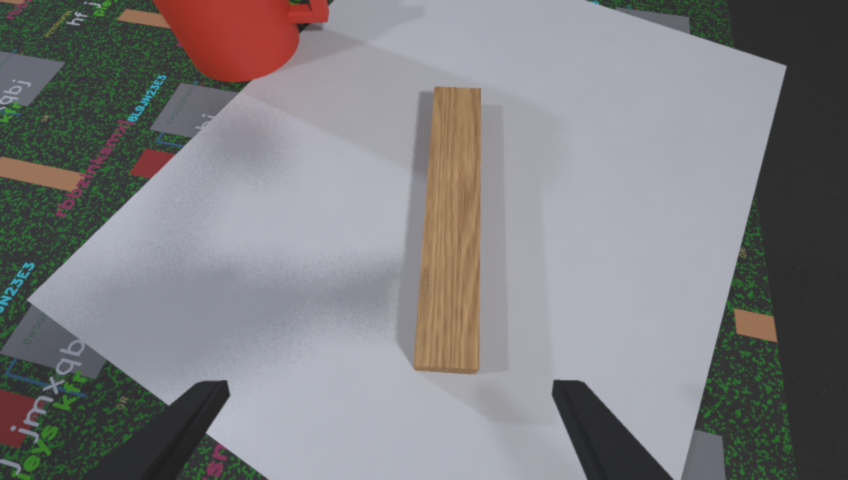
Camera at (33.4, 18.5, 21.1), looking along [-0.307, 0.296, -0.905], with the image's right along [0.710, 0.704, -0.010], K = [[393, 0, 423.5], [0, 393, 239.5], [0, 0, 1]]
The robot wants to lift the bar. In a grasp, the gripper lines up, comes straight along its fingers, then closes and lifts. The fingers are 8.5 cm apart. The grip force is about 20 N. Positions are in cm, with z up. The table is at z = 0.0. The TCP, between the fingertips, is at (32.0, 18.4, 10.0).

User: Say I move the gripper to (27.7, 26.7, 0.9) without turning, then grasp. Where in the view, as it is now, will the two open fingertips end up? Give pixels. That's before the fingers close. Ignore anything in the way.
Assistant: (384, 235) and (533, 235)

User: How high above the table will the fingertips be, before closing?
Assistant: 0.9 cm

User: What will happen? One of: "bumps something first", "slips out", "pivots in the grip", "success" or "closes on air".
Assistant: success

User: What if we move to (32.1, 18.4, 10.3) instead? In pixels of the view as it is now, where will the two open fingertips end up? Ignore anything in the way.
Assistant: (227, 389) and (557, 388)

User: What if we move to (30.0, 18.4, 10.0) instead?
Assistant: (189, 333) and (493, 332)
